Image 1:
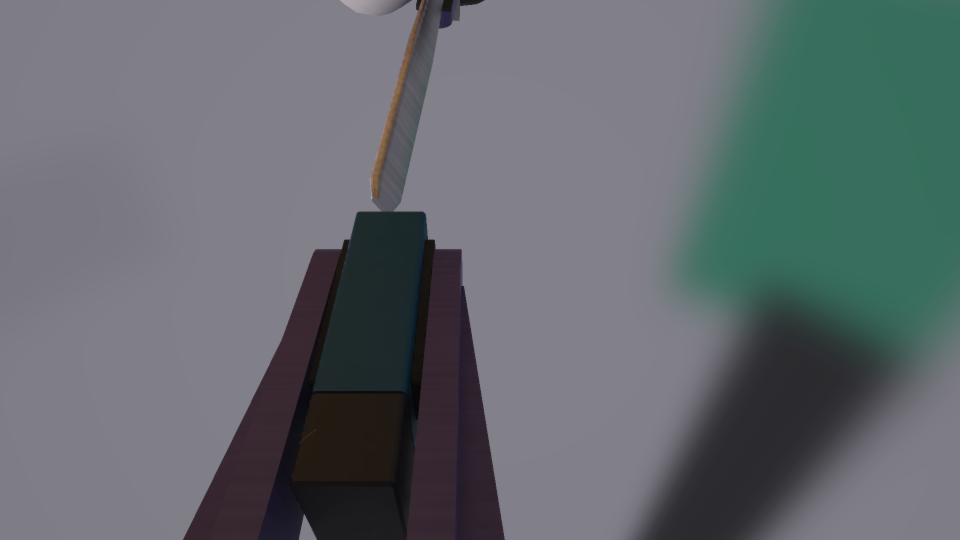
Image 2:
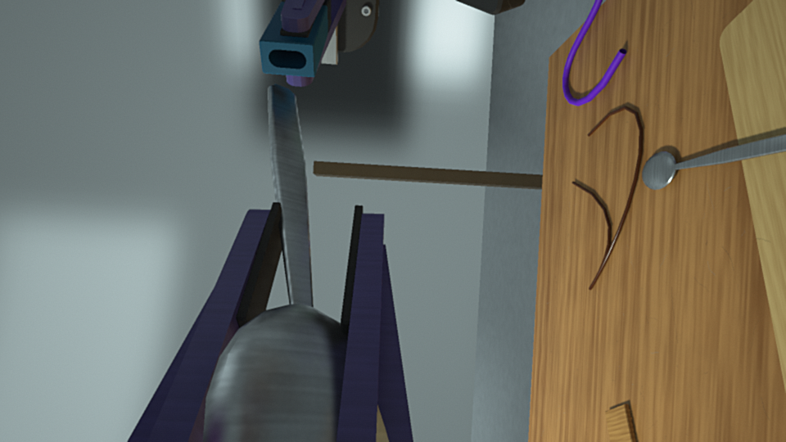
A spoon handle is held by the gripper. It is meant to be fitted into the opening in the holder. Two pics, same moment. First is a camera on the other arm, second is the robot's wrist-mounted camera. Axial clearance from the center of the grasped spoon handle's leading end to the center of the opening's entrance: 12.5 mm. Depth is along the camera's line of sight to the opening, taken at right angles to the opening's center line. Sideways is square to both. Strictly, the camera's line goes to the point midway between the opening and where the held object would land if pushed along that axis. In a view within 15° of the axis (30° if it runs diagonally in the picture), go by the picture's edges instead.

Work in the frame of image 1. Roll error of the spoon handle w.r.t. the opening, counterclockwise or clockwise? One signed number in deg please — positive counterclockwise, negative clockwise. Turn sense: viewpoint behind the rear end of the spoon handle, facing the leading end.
-24
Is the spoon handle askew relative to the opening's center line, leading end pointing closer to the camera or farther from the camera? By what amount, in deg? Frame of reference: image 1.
farther, 15°
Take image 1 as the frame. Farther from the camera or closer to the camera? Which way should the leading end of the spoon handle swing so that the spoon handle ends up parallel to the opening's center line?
closer
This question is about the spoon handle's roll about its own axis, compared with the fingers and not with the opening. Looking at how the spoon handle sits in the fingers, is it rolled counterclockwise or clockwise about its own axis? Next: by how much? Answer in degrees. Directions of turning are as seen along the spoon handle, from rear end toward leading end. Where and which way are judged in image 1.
clockwise, 26°
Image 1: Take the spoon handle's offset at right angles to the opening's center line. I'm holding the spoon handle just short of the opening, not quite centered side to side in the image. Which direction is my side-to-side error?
Leftward.
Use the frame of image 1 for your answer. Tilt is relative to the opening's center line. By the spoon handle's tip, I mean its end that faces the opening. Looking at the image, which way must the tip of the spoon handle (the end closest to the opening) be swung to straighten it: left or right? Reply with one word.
right
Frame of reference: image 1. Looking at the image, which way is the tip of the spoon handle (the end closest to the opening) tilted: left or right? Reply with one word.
left
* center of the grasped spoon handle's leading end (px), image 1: (381, 206)
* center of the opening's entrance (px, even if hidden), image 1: (396, 249)
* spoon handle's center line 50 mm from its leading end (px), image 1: (422, 44)
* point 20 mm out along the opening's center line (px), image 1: (406, 184)
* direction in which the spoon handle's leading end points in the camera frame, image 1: [-0.11, 0.84, -0.54]
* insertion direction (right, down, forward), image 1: [0.00, 0.69, -0.72]
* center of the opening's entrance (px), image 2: (287, 59)
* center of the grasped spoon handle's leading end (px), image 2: (281, 88)
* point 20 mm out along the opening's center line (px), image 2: (275, 88)
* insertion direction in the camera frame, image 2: [0.02, -0.68, 0.73]
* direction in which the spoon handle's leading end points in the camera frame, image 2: [-0.22, -0.60, 0.77]
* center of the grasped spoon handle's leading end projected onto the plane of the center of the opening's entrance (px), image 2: (288, 71)
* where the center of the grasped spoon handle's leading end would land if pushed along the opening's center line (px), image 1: (372, 249)
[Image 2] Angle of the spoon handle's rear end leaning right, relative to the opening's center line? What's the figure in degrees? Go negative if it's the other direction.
10
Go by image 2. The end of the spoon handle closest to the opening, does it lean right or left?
It leans left.
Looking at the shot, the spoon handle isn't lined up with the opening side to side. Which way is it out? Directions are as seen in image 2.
Right
